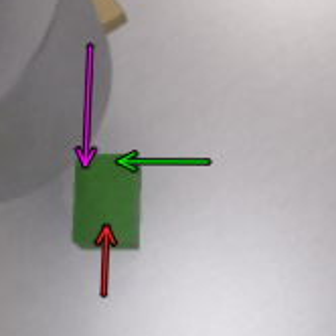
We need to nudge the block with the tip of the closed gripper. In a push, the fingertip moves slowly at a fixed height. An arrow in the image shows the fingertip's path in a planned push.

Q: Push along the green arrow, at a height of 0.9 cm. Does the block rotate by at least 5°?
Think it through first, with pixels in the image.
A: The push goes from [208, 161] to [119, 161].
In the image, it goes mostly left.
The center of mass is at [108, 202].
The push's line passes above the center of mass.
Pushing left, above the center of mass, turns it counterclockwise.
Answer: Yes.
